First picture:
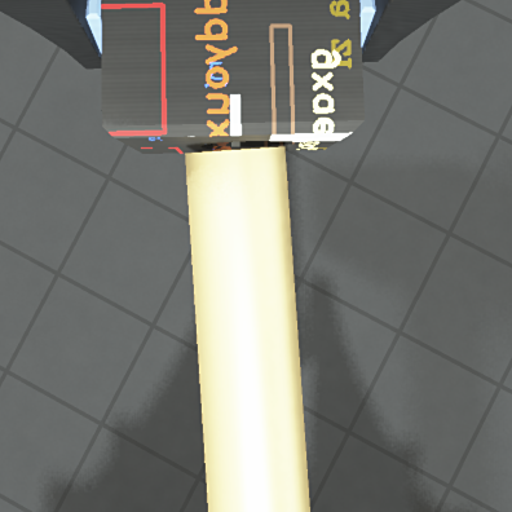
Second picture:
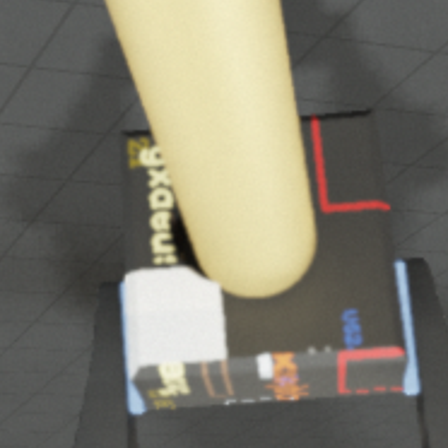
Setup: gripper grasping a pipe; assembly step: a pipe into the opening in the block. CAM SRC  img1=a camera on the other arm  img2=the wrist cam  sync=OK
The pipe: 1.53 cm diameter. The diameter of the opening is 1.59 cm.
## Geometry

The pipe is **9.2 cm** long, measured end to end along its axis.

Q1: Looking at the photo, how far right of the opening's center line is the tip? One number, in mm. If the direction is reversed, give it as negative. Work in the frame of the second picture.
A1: +2.8
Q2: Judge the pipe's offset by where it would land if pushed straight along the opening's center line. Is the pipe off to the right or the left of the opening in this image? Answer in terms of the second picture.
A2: The right
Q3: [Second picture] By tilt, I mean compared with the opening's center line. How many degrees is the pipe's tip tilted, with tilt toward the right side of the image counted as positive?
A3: 2°
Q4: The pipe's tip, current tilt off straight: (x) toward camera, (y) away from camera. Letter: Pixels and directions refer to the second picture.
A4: x
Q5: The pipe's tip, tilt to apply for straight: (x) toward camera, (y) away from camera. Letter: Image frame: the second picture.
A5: y
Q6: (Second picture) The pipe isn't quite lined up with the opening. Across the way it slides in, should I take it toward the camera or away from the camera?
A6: away
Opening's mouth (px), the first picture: [254, 145]
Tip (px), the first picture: [235, 149]
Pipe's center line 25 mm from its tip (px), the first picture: [246, 314]
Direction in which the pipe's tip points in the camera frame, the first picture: [-0.07, -1.00, 0.03]
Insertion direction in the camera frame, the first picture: [-0.02, -0.99, 0.11]
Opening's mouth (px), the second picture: [229, 220]
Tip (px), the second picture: [254, 238]
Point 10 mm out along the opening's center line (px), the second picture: [224, 195]
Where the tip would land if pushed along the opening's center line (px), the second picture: [255, 240]
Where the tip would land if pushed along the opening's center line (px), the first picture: [234, 144]
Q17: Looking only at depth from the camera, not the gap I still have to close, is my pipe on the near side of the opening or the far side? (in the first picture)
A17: It's on the near side.
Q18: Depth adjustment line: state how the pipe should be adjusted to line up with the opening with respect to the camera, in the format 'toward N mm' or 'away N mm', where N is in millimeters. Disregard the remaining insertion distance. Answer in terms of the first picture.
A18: away 3.0 mm
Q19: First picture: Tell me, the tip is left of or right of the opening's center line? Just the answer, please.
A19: Left
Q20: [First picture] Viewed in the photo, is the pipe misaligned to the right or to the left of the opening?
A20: Left
